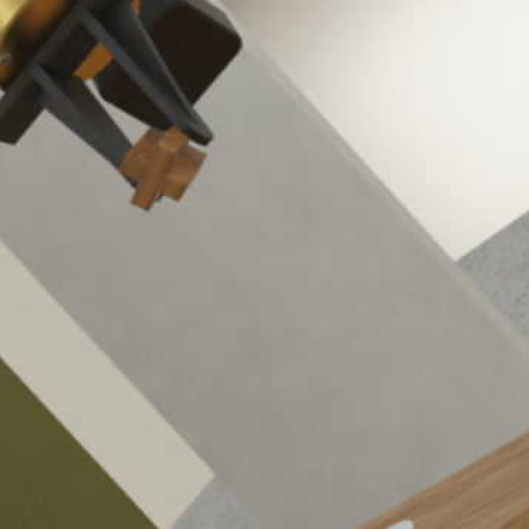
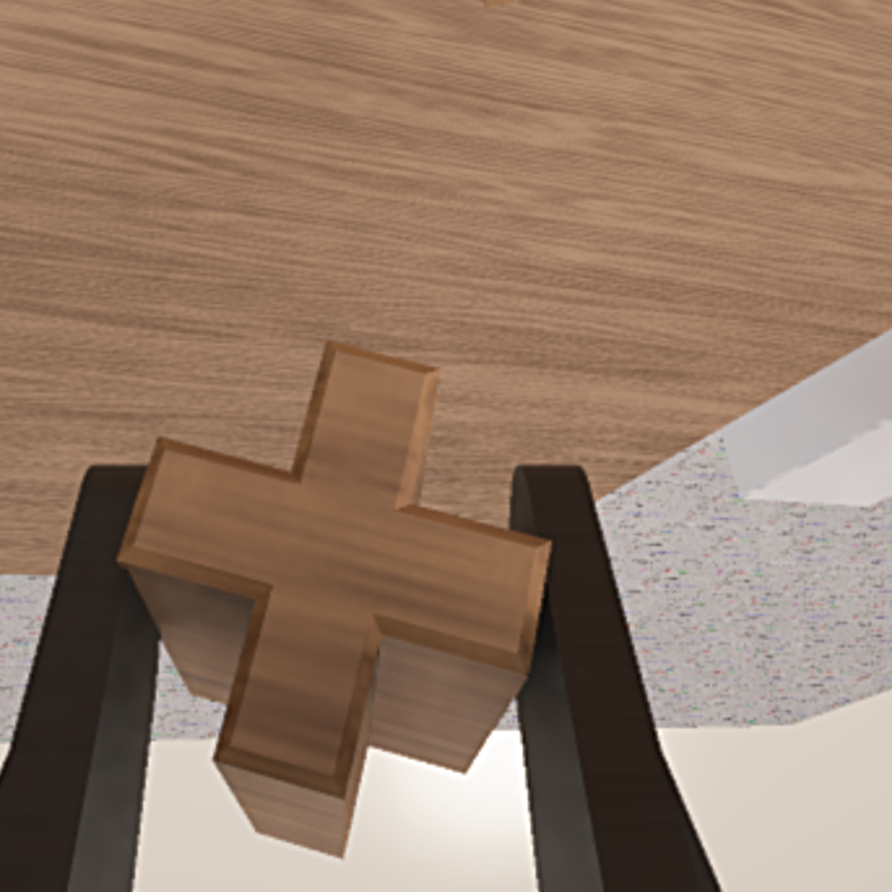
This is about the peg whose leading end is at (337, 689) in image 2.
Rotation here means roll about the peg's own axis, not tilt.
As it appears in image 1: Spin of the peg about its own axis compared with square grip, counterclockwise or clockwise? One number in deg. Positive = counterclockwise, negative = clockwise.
+15

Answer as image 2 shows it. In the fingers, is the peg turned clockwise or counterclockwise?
clockwise
